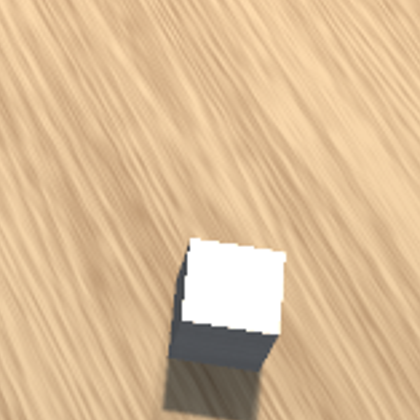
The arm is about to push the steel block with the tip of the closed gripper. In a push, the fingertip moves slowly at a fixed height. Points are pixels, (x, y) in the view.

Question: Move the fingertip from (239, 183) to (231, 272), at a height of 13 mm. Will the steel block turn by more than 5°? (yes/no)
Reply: no
